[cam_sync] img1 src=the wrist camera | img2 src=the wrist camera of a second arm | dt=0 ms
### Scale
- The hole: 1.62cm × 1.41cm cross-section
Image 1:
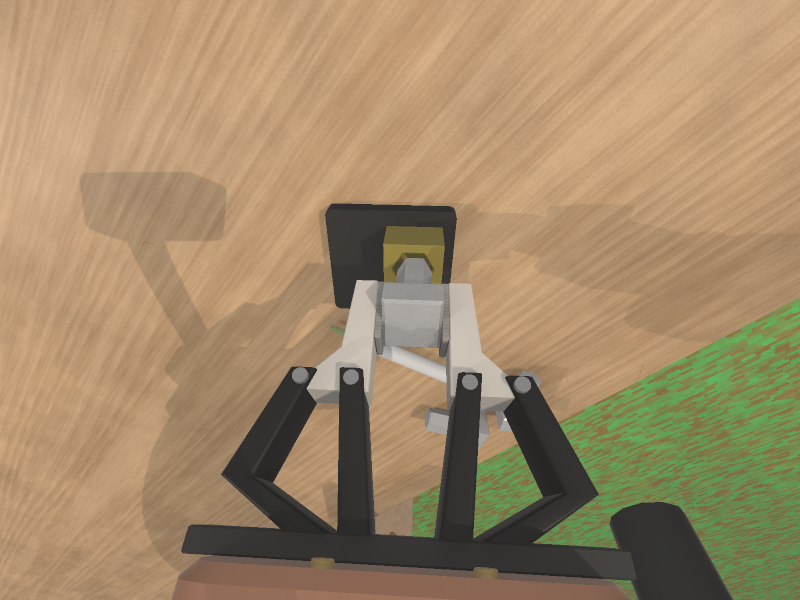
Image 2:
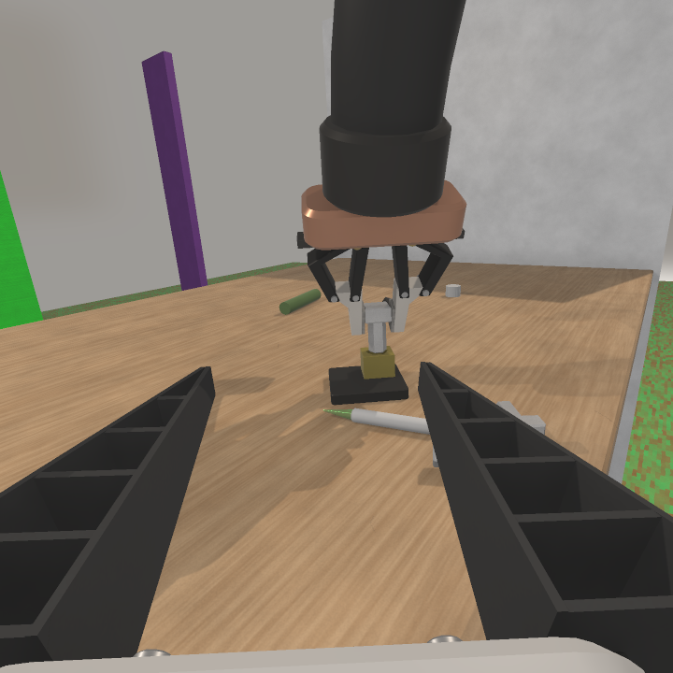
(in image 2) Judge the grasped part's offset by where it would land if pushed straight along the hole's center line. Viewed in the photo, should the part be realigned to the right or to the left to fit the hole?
Left
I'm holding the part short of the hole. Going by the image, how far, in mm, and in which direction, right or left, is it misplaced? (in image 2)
0.7 mm, right
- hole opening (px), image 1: (413, 269)
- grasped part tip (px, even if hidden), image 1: (414, 270)
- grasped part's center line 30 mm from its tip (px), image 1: (412, 313)
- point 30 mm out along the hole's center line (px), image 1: (411, 313)
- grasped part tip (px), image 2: (377, 350)
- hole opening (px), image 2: (376, 351)
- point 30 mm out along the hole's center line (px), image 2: (375, 313)
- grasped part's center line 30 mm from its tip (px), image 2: (376, 313)
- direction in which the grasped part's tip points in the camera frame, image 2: [0.06, 0.95, 0.30]
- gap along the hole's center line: 0.02 cm
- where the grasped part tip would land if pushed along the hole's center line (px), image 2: (377, 351)
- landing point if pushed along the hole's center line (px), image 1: (414, 270)
